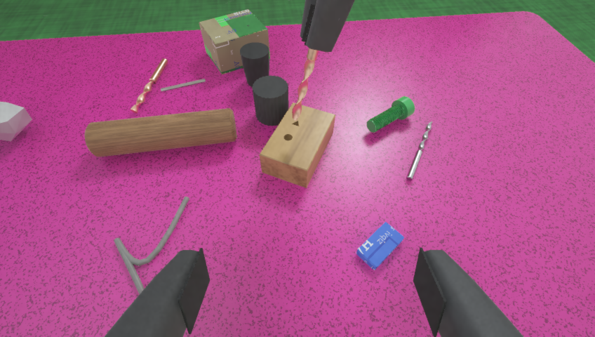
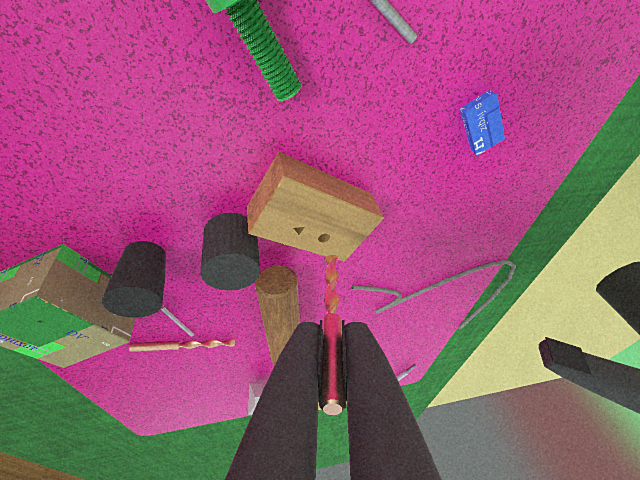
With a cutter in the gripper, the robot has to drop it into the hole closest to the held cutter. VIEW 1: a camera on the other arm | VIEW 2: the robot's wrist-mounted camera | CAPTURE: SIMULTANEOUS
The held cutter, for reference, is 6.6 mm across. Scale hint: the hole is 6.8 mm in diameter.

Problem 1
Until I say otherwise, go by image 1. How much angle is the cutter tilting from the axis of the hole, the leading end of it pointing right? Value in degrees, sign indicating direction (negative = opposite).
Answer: -14.5
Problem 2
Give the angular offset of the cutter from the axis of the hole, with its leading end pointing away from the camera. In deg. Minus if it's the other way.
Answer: -15.8
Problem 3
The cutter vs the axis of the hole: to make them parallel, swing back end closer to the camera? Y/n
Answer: yes
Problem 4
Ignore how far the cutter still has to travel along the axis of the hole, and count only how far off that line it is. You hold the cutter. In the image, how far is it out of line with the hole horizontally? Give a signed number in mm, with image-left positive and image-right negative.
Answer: -5 mm
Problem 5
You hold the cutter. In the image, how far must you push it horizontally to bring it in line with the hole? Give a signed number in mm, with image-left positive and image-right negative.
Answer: +5 mm
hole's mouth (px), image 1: (288, 137)
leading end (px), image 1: (294, 118)
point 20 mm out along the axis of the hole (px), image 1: (287, 118)
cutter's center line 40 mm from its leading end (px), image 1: (309, 64)
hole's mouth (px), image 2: (324, 238)
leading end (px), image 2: (332, 257)
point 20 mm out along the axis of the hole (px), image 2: (332, 265)
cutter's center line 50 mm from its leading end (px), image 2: (332, 331)
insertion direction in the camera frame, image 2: [-0.20, -0.70, 0.69]
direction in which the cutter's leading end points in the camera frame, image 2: [0.03, -0.48, 0.88]
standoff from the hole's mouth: 19 mm
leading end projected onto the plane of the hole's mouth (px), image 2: (324, 231)
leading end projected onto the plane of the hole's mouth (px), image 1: (294, 136)
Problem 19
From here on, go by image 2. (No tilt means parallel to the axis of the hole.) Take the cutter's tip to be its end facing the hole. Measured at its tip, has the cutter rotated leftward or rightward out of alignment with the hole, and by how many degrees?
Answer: Rightward, 8.9°
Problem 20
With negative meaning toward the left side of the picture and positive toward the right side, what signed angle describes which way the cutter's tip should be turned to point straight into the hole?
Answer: -8.9°
